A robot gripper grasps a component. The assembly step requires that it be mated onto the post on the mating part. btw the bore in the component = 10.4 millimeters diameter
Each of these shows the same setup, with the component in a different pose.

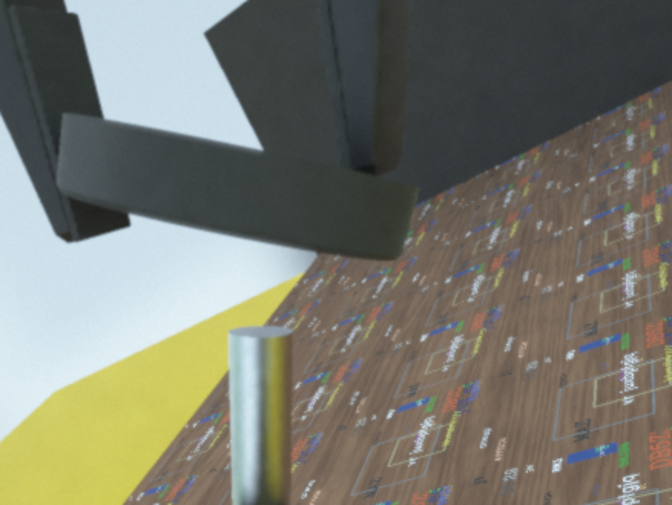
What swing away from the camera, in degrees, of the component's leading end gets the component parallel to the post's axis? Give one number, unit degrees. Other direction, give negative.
0
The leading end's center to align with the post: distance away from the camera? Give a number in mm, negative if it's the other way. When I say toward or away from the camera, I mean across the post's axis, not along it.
1

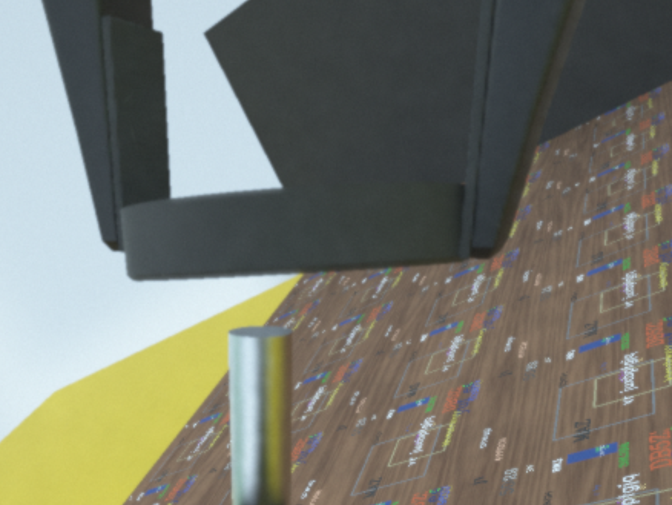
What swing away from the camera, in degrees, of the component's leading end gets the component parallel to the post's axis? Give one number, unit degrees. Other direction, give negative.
5
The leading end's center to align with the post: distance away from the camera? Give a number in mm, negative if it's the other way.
0

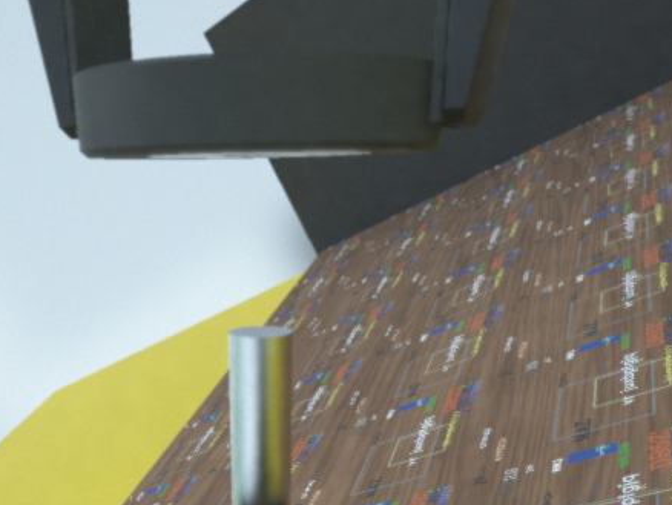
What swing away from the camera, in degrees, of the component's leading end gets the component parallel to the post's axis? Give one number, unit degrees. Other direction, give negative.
0
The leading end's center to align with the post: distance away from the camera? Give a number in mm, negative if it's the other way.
0

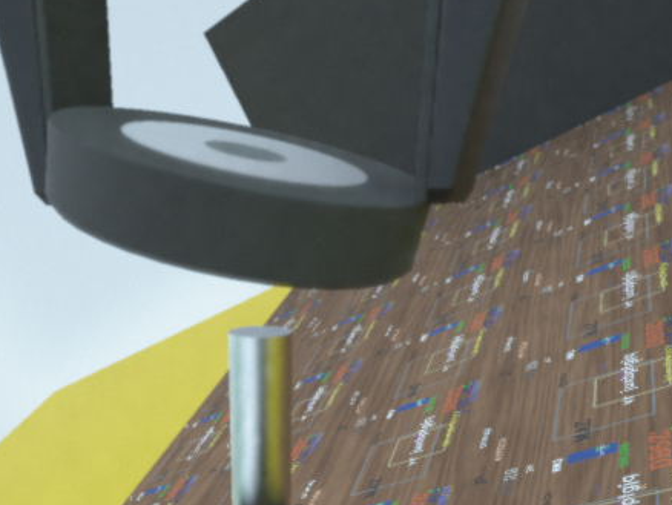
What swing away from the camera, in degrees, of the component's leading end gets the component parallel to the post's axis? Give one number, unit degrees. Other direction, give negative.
-10
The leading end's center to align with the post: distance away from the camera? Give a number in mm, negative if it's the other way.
8

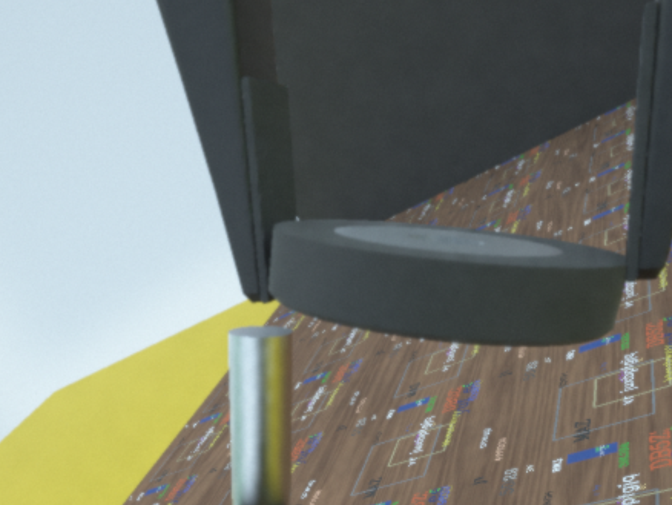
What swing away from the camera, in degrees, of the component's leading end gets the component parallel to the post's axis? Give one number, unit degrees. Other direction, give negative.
-1

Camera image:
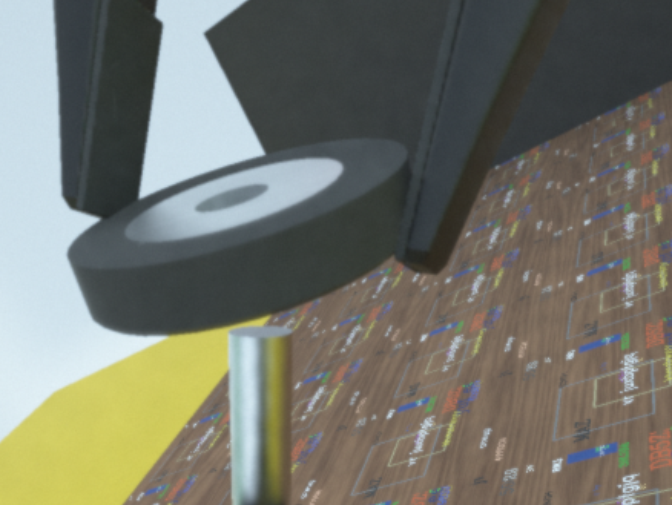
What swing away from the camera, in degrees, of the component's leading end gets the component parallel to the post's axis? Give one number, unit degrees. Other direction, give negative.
-11
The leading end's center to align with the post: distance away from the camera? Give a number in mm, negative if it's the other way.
-1

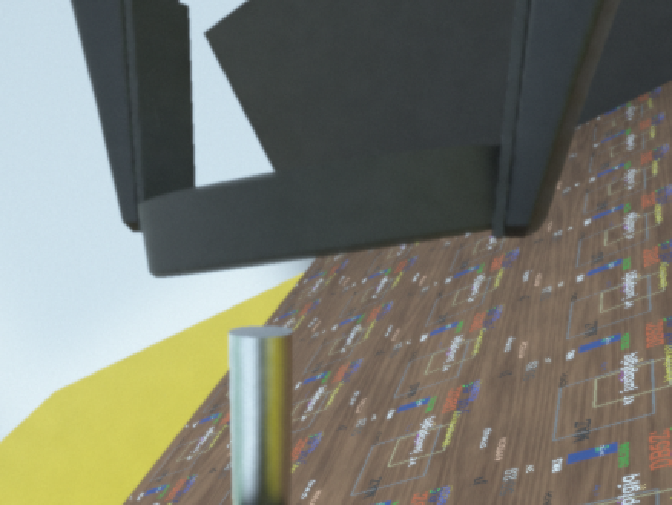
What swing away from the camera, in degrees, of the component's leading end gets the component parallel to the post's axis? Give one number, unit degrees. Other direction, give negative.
4
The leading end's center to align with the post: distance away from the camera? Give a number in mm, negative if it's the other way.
4

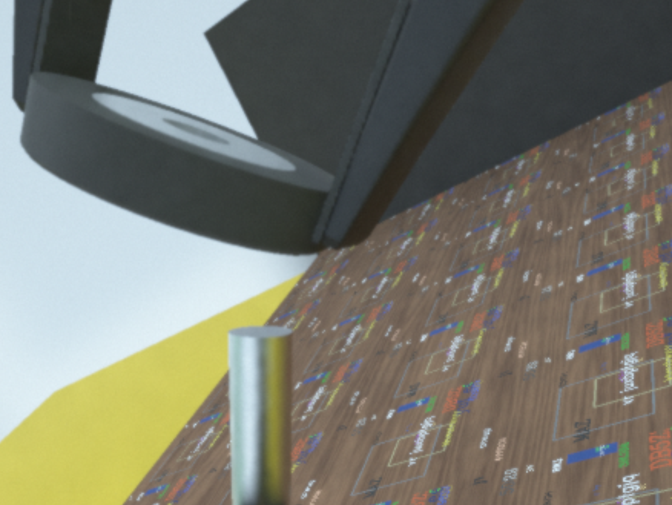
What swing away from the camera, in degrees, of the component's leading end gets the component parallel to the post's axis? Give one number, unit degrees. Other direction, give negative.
-8
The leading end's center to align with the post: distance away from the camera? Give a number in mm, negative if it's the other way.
-12
